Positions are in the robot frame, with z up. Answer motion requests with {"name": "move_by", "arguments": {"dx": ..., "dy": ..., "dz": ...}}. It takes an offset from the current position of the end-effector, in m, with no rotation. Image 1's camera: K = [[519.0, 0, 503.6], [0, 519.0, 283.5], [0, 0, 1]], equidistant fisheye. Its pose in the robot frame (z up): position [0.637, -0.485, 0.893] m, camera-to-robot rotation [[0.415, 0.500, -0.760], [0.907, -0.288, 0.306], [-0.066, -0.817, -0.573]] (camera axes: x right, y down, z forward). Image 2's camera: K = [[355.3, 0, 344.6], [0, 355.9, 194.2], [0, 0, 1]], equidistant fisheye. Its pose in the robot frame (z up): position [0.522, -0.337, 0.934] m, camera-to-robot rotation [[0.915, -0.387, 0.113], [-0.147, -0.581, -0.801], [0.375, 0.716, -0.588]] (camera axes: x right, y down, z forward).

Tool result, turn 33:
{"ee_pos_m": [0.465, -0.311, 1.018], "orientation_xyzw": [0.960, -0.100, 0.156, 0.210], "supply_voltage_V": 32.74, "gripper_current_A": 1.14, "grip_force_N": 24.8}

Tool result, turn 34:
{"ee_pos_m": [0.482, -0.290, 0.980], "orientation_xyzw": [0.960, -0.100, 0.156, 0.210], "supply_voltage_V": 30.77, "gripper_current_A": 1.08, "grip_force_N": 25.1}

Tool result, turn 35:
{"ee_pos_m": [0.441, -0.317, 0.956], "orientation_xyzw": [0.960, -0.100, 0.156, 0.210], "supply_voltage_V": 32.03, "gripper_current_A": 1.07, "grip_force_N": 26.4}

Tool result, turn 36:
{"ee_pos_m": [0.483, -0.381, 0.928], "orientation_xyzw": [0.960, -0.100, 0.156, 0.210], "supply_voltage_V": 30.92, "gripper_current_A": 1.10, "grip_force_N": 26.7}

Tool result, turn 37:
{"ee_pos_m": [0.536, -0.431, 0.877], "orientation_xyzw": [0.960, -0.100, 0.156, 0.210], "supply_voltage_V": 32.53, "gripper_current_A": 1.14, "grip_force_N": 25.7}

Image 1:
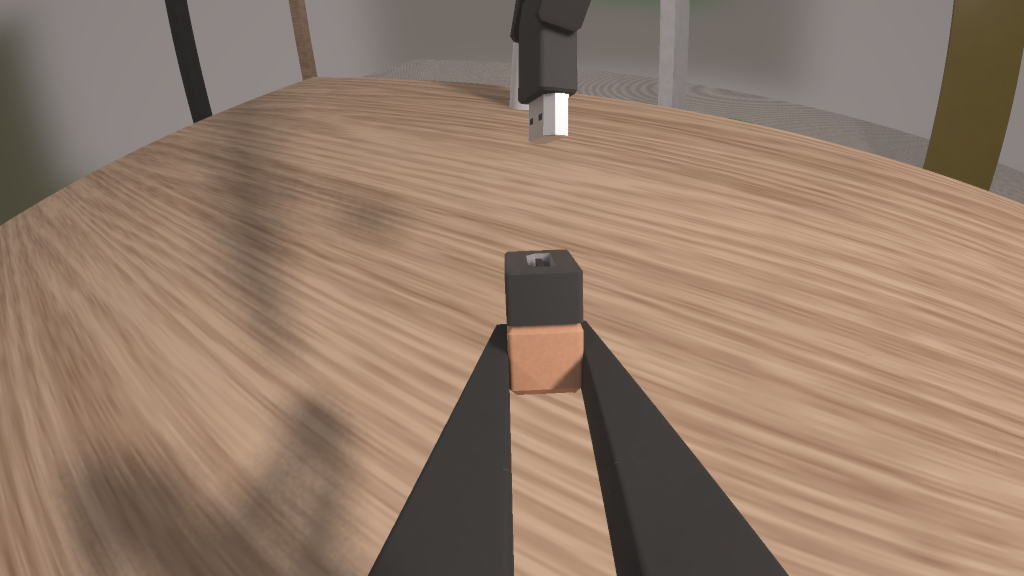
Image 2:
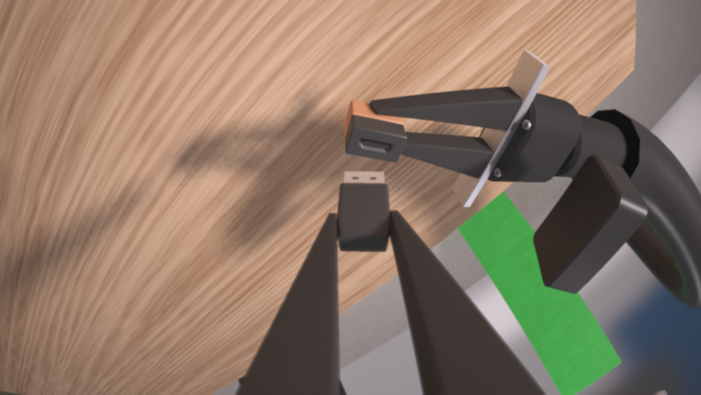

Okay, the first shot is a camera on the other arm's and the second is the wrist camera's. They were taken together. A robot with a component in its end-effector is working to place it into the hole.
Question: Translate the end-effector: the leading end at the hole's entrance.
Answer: {"name": "move_by", "arguments": {"dx": 0.013, "dy": -0.009, "dz": -0.020}}
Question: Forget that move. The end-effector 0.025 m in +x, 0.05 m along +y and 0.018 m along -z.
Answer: {"name": "move_by", "arguments": {"dx": 0.025, "dy": 0.050, "dz": -0.018}}
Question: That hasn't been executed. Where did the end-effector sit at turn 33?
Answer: [0.465, -0.311, 1.018]
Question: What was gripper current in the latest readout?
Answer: 1.14 A
